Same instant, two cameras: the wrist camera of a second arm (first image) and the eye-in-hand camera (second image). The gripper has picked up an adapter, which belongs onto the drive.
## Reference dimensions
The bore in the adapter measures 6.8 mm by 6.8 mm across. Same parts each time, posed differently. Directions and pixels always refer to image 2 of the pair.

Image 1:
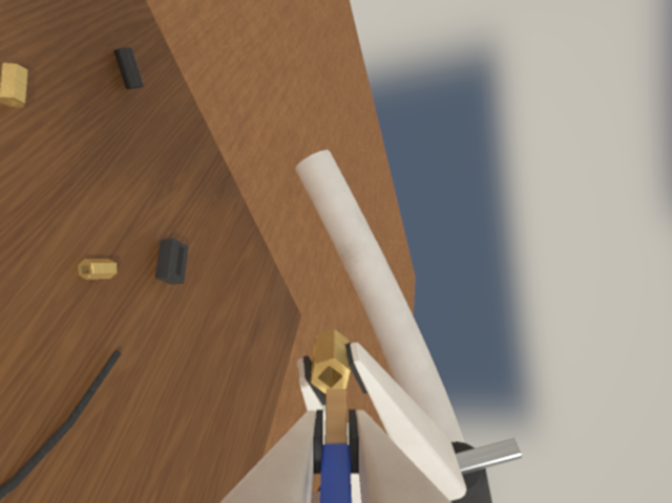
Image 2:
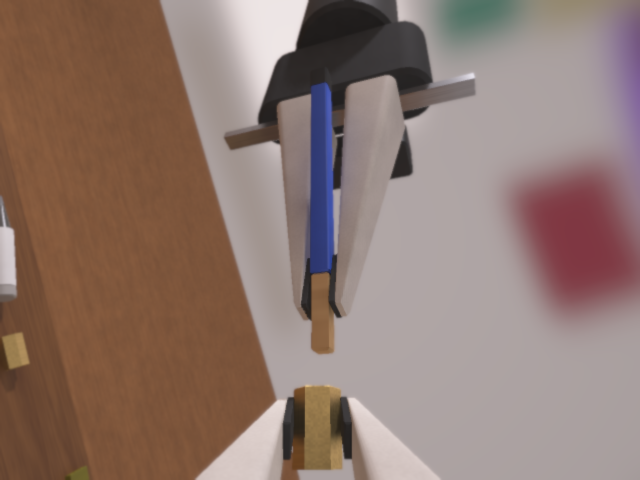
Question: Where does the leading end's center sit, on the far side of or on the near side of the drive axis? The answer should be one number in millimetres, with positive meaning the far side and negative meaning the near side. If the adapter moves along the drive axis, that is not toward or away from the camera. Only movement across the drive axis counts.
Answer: 1
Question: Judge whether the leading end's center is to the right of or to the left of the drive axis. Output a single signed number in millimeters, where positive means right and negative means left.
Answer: -2
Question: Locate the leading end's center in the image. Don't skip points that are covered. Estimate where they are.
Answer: (317, 388)
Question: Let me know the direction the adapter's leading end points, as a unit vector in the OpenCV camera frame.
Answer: [0.00, -0.89, 0.45]

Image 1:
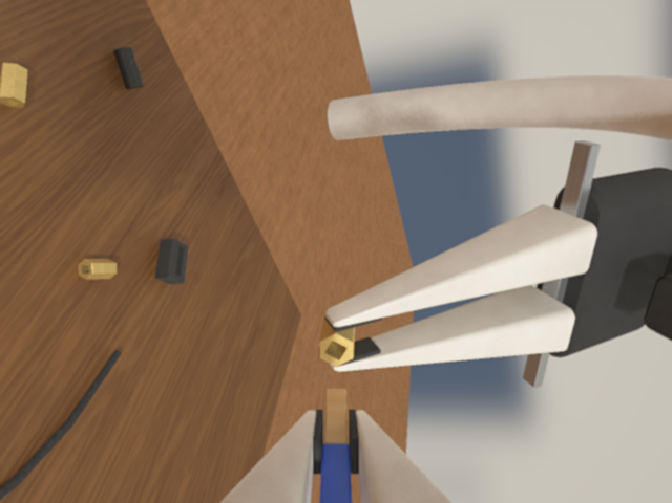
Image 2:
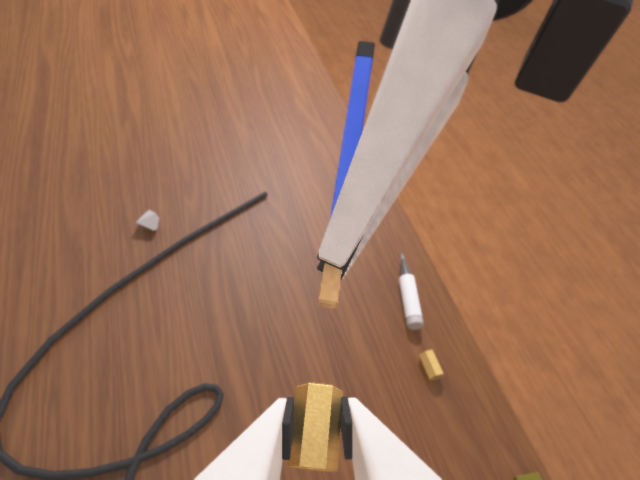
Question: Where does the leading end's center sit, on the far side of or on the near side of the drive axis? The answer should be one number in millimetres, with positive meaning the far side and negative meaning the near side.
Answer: 0
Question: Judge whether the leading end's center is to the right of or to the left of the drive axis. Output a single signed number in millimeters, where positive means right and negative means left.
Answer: 2
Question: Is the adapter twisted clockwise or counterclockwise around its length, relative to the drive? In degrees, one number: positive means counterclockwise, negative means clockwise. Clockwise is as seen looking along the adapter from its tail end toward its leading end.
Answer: 29
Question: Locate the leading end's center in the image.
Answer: (319, 388)
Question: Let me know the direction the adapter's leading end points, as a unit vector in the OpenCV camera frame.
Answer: [0.10, -0.86, 0.49]

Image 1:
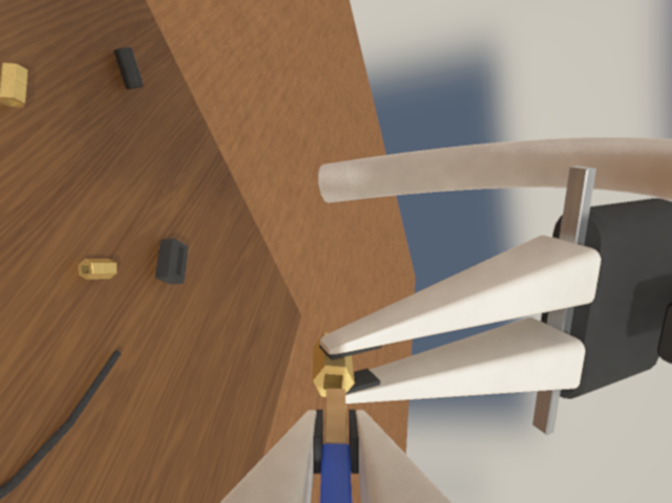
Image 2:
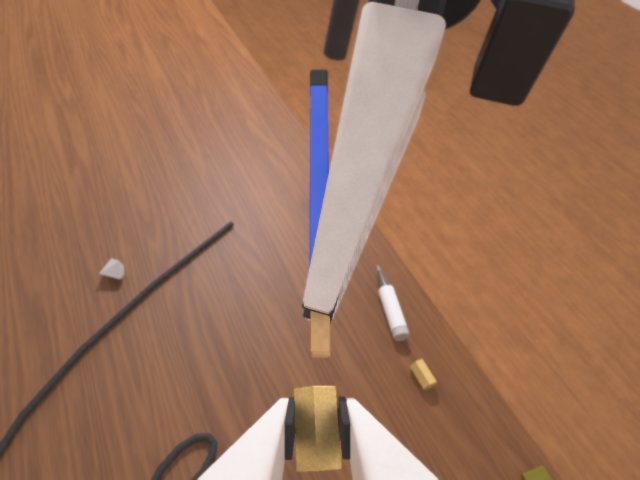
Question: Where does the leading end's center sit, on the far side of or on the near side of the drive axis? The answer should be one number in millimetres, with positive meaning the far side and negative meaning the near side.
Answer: 1
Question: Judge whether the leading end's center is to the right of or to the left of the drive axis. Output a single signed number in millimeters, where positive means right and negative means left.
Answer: -1
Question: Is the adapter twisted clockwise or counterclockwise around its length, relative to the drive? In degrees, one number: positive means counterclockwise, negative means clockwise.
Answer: 6
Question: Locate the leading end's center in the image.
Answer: (315, 388)
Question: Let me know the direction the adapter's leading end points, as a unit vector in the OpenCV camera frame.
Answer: [-0.06, -0.90, 0.43]

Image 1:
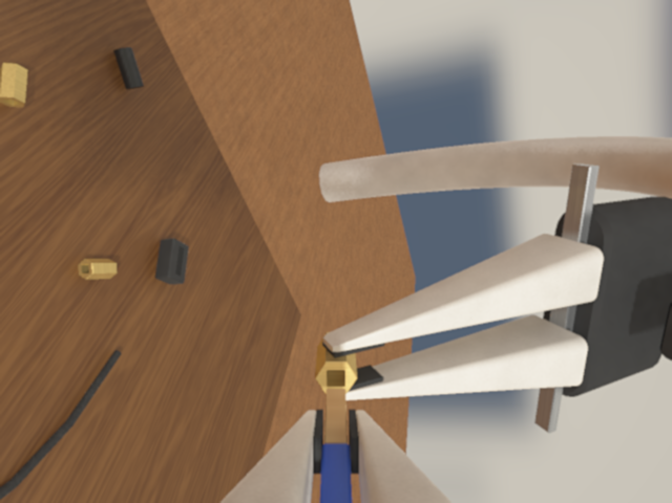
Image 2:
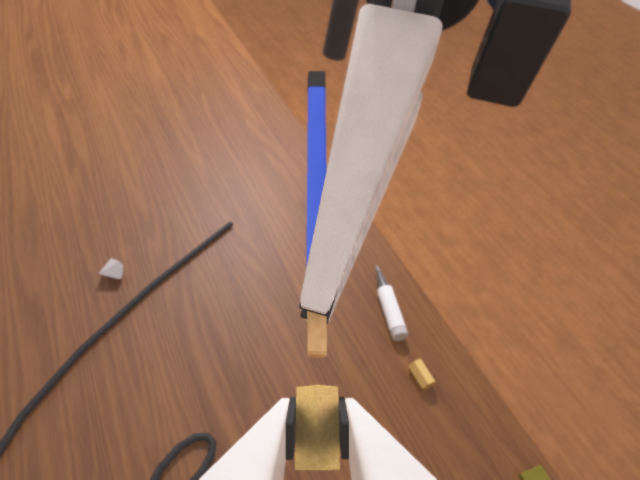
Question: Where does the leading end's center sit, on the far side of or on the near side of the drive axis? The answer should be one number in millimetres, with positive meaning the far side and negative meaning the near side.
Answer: 0
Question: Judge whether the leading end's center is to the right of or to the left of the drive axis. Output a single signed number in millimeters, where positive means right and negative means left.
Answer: 0
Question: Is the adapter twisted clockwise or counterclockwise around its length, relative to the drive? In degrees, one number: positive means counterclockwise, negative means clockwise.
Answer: 0
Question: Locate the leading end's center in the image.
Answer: (317, 388)
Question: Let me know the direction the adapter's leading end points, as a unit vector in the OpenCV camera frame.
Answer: [0.00, -0.89, 0.45]
